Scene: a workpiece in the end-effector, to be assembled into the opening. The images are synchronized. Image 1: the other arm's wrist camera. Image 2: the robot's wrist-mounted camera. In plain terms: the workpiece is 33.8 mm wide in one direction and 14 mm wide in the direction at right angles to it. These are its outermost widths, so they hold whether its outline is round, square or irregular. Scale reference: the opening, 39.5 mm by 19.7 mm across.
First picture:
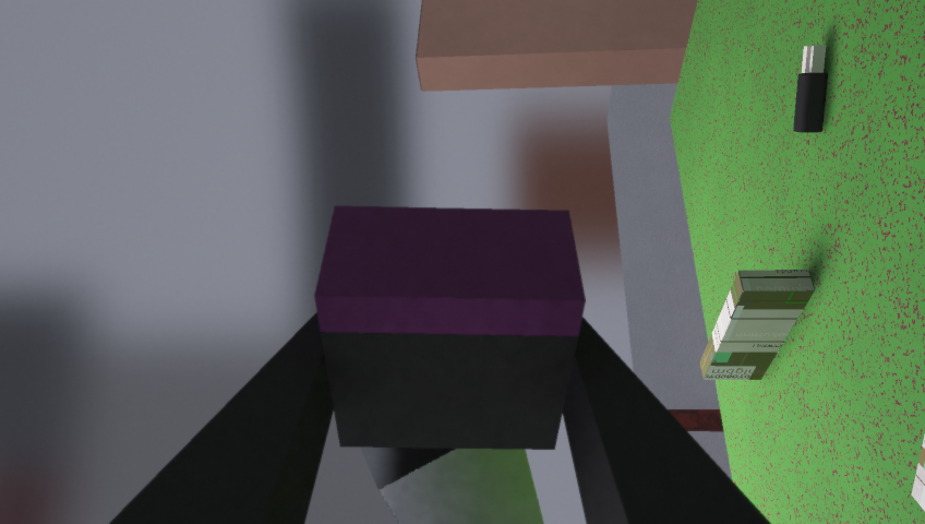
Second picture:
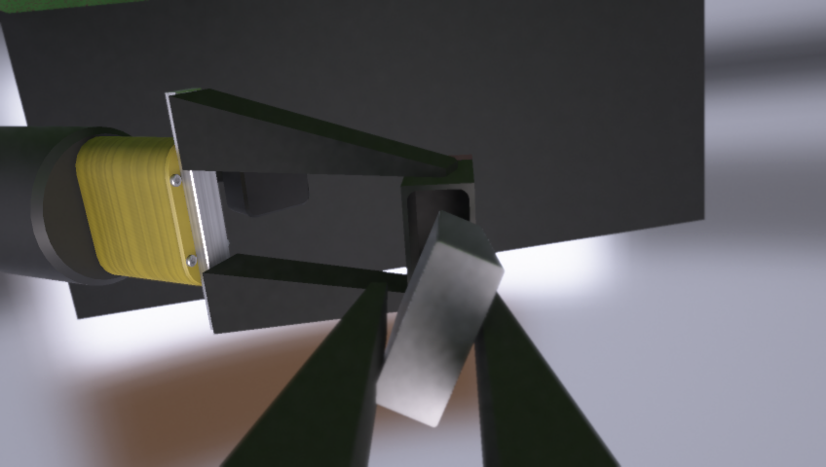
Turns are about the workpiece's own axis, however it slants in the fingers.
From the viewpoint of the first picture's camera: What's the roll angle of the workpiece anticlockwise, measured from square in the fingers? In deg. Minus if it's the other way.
21
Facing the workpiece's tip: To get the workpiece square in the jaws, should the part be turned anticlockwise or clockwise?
clockwise
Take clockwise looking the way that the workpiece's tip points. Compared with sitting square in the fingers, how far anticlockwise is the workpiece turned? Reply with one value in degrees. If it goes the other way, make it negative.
-21
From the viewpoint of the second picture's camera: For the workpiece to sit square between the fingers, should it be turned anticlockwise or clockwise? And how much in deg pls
anticlockwise, 21°
